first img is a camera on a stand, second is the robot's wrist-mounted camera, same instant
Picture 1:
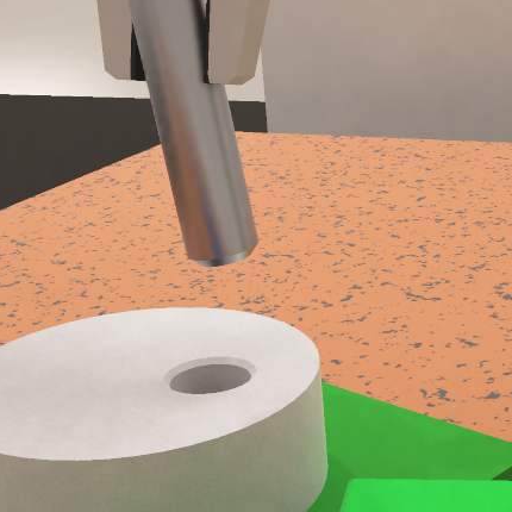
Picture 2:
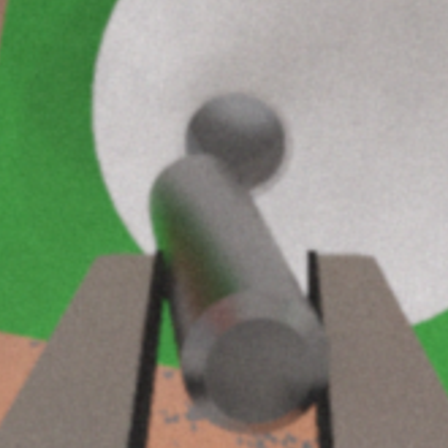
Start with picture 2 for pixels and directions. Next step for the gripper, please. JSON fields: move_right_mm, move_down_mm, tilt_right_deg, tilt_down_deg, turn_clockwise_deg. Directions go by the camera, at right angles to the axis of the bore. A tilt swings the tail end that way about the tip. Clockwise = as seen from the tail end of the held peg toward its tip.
{"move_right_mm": 5.0, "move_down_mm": -2.3, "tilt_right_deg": -8, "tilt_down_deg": 1, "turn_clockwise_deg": 0}
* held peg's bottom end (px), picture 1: (225, 258)
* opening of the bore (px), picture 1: (209, 374)
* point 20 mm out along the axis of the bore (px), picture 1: (200, 281)
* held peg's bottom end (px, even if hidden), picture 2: (197, 200)
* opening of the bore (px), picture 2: (234, 145)
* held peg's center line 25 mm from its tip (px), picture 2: (215, 250)
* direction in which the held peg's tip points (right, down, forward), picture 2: [-0.12, -0.13, 0.98]
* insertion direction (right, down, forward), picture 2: [0.02, -0.15, 0.99]
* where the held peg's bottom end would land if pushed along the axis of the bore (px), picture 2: (204, 158)
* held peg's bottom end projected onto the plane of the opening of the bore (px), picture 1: (236, 374)
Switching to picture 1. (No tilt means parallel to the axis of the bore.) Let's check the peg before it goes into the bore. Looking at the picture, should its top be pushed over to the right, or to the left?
Right
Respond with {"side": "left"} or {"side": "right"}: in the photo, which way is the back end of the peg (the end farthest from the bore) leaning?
{"side": "left"}
